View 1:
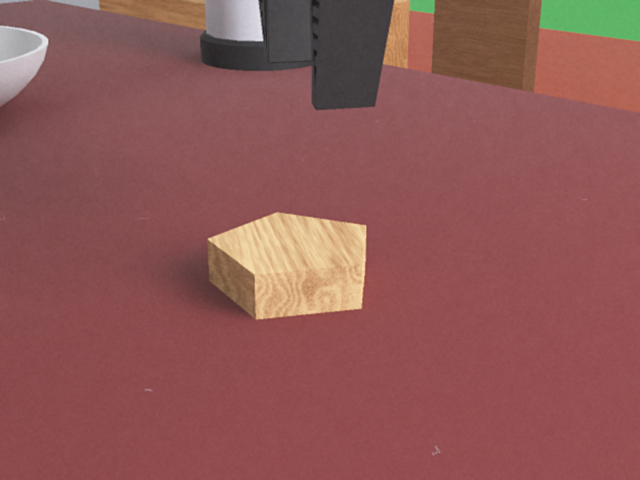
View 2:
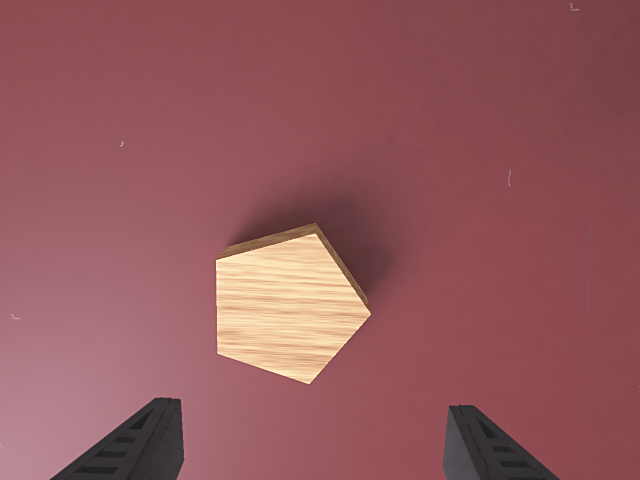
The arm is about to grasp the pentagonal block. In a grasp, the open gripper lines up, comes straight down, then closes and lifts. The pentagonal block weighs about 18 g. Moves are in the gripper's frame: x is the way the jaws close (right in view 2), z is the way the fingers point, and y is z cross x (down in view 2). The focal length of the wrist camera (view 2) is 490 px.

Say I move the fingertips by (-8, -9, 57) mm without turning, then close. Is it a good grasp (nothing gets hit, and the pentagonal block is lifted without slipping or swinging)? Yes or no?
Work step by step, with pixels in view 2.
Open fingertips: (204, 302) and (386, 307)
Their height above the table: 9 mm
Way in: clear.
The fingers overlap it by 6 mm from their tips.
Width at the pads: 52 mm
Once gripped, the pads press on it head-on.
Weight: about 18 g
Center of mass: (287, 302), 2 mm horizontally from the middle of where it's gripped
The pads can hold that.
Answer: Yes

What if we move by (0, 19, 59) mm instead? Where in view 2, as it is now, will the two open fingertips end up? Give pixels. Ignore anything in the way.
(229, 373) and (402, 377)
